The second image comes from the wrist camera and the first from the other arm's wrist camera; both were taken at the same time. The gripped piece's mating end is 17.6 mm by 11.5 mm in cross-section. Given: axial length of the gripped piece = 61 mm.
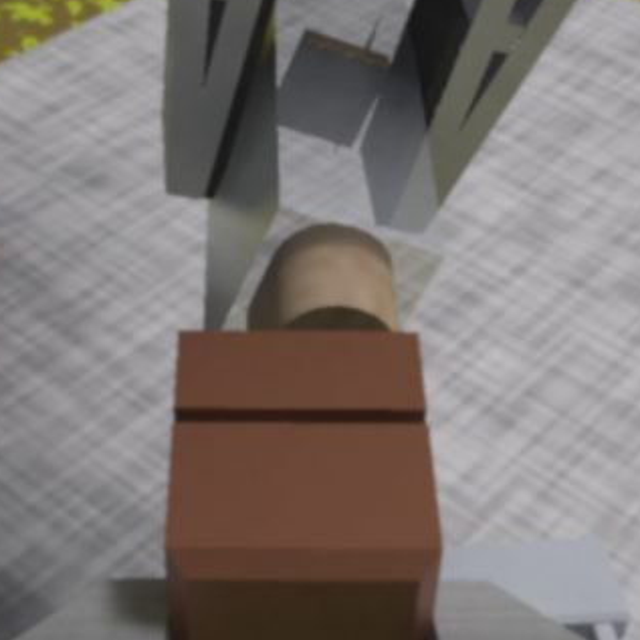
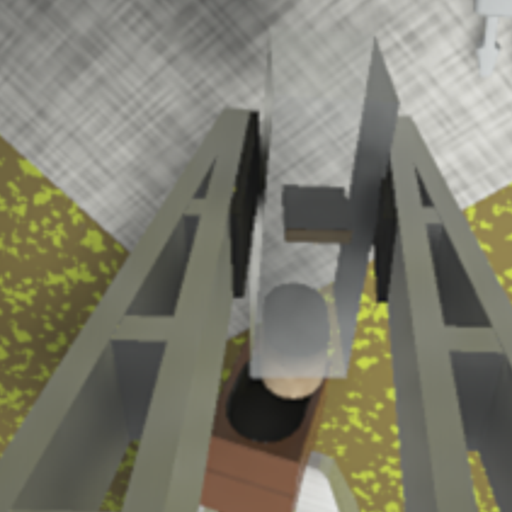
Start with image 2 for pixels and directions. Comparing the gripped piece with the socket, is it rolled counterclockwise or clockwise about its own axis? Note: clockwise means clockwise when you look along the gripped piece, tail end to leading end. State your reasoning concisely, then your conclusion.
Across its leading end, its midline runs from [261, 359] to [320, 359]
Matched to the socket, that would run from [263, 351] to [319, 367]
So it's rolled about 20° counterclockwise
Final answer: counterclockwise
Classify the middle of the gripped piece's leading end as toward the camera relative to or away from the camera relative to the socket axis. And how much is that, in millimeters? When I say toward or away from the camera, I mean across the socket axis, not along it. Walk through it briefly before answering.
Image 2: leading end at [291, 359], socket at [270, 394]
Image 1: leading end at [322, 374], socket at [294, 438]
Let g be the gap along the axis, d the offset away from image 2's camera, and s the offset to the right in image 2
s ≈ 2.9 mm
In image 2 it looks 6.5 mm out along the axis: 0.62 g + 0.79 d - 0.01 s = 6.5
In image 1 it looks 5.6 mm out along the axis: 0.71 g - 0.68 d - 0.17 s = 5.6
Solving: g = 9.4 mm, d = 0.9 mm
Final answer: away, 0.9 mm
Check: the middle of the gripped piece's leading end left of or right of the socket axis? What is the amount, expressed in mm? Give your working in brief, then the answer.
Leading end at [291, 359], socket at [270, 394]
Gap along the axis ≈ 9.4 mm
Pushed straight in, it lands at [286, 392]
Its miss has a component of 15.1 px right
Scale that way ≈ 5.19 px/mm
Offset = 15.1 / 5.19 = 2.9 mm
Final answer: right, 2.9 mm
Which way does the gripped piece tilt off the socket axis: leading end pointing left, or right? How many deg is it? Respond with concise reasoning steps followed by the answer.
Leading end at [291, 359]
50 mm back along its center line: [320, 130]
If it were straight, that would be at [323, 130]
The difference has a component of 2.4 px left
At about 6.81 px/mm, that's 2.4 / 6.81 = 0.4 mm
Its tail end leans asin(0.4 / 50) = 0° that way
Final answer: 0°
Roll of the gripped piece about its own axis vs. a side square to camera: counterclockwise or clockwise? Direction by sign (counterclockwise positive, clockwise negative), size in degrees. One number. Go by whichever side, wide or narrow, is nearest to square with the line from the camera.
9
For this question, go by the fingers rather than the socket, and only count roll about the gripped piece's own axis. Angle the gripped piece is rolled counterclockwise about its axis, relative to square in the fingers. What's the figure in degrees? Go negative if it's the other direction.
6
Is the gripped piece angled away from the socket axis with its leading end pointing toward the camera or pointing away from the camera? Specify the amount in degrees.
0°
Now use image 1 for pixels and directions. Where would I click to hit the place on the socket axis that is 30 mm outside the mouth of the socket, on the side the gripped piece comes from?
[289, 222]
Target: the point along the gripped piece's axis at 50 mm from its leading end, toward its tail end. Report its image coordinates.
[307, 74]
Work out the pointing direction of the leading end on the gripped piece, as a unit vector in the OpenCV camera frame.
[0.00, 0.69, -0.72]
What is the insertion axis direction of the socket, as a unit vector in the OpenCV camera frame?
[0.00, 0.68, -0.73]
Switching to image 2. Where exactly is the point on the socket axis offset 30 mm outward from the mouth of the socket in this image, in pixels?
[285, 279]
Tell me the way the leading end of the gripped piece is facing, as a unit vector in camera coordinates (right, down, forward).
[-0.12, 0.83, 0.54]
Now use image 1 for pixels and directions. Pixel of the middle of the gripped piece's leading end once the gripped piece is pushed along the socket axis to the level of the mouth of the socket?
[325, 450]
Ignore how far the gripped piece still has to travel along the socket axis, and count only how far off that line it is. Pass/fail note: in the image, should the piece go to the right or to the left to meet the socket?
To the left
